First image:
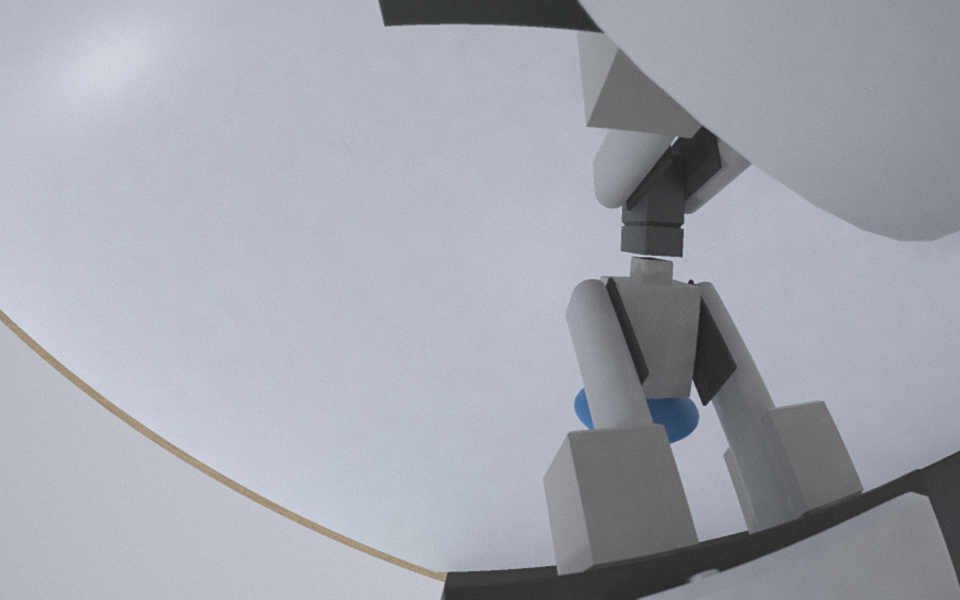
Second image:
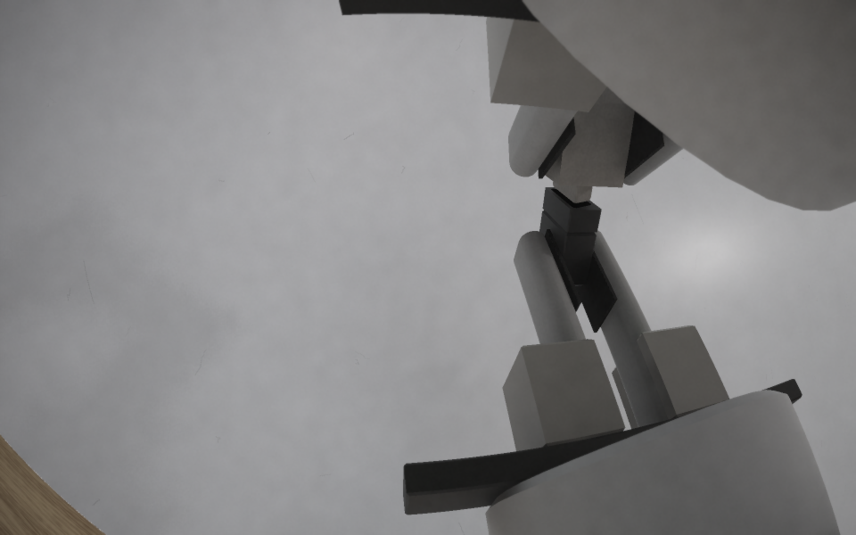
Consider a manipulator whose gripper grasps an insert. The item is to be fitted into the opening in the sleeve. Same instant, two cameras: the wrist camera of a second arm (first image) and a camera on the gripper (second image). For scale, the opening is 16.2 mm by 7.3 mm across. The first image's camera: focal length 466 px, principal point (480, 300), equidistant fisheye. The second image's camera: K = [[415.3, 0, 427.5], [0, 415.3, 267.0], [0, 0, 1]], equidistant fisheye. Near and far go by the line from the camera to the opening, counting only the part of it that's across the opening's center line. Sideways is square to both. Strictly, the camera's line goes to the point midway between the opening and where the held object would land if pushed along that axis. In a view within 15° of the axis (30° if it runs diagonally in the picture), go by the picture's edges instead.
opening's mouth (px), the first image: (649, 254)
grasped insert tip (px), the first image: (649, 258)
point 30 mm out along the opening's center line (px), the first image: (640, 374)
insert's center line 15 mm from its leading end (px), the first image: (645, 319)
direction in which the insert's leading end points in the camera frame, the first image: [0.02, -0.99, -0.15]
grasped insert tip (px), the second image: (572, 194)
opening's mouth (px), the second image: (572, 197)
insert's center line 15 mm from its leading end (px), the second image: (579, 142)
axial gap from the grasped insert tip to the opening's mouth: 1.1 mm
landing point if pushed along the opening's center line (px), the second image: (572, 197)
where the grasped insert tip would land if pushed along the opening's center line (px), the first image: (649, 254)
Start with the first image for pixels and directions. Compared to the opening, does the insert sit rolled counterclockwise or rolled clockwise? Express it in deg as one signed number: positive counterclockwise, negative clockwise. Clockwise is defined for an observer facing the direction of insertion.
0
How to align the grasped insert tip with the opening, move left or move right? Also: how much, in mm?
0.0 mm
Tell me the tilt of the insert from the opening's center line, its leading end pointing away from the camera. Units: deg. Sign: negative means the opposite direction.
0
